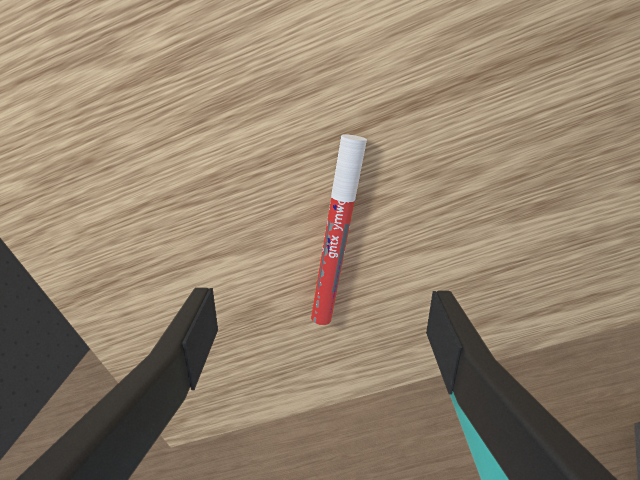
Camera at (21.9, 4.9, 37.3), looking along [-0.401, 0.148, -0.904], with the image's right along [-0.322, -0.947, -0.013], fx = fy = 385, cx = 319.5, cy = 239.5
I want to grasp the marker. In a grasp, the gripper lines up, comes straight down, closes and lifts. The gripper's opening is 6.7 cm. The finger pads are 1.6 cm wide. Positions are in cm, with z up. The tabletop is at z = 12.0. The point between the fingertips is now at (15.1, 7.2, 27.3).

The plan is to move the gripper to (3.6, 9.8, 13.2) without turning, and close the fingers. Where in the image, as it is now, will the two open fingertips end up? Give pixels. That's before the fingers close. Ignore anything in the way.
(296, 327) and (383, 328)

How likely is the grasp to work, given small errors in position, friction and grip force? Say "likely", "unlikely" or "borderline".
unlikely

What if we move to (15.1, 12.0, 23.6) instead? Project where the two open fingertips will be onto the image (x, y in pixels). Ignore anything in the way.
(135, 286) and (294, 289)

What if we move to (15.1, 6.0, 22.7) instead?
(270, 236) and (430, 238)

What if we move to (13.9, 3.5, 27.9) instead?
(339, 320) and (565, 323)

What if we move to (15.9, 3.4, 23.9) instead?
(323, 212) and (503, 214)

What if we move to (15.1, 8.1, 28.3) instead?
(179, 337) and (406, 340)

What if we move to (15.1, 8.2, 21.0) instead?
(232, 234) and (376, 236)

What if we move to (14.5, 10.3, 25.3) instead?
(164, 309) and (340, 312)
